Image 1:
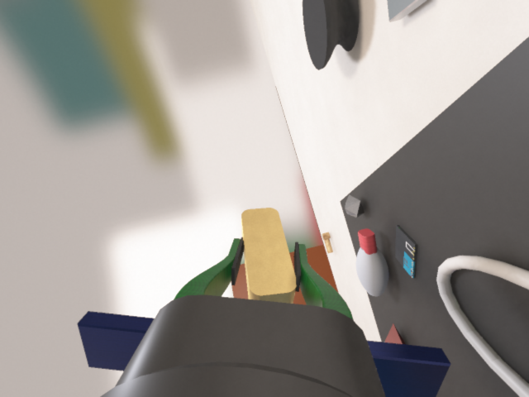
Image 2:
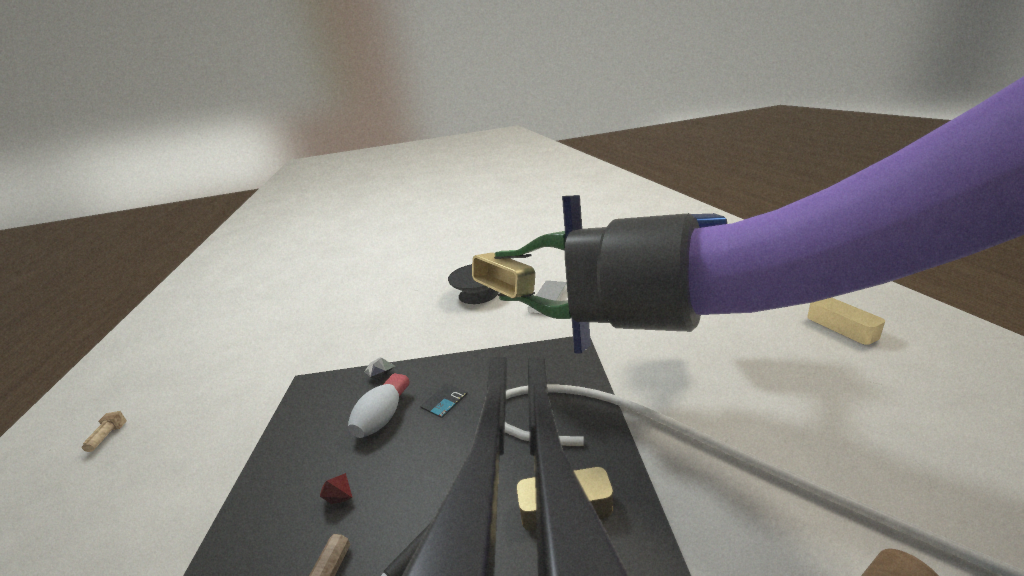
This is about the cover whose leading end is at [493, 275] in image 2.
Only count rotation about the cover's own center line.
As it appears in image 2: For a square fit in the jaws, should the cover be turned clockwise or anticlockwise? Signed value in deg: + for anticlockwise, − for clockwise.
+13.3

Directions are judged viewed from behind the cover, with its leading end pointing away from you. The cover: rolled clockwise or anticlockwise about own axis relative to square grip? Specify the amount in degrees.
13.3° anticlockwise

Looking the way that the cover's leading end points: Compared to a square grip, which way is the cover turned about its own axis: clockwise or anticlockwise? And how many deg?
13.3° anticlockwise
